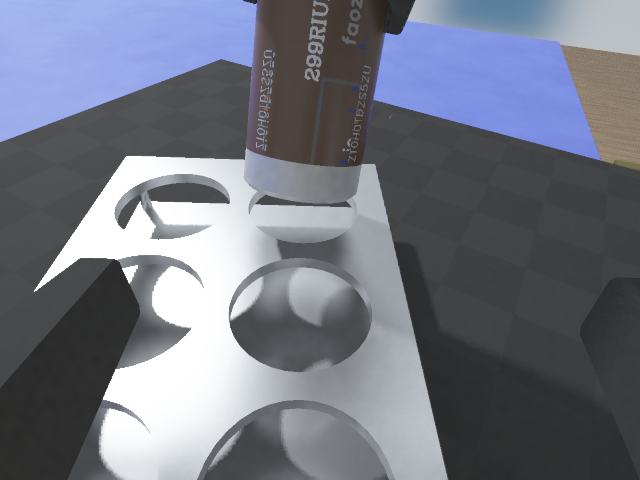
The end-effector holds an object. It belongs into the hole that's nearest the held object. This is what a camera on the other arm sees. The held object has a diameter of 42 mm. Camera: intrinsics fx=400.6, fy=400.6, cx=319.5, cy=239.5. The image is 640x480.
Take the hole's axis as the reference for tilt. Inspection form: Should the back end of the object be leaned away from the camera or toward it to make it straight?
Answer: The back end should be leaned 21° toward the camera.

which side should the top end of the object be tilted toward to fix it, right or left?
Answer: left

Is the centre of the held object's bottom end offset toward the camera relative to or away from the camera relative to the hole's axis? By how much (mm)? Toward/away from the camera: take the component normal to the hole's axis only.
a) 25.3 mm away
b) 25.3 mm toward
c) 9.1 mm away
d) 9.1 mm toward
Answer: d

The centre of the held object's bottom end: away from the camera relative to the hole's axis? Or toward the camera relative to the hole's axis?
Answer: toward
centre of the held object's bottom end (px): (300, 188)
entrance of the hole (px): (303, 207)
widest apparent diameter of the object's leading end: 102 px
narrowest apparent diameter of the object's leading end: 24 px
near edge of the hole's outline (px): (302, 243)
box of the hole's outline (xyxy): [248, 177, 357, 243]
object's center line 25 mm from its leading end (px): (309, 119)
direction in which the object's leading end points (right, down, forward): [-0.14, 0.93, 0.35]
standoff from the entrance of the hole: 15.5 mm
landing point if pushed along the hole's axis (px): (299, 220)
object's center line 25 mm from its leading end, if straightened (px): (301, 125)
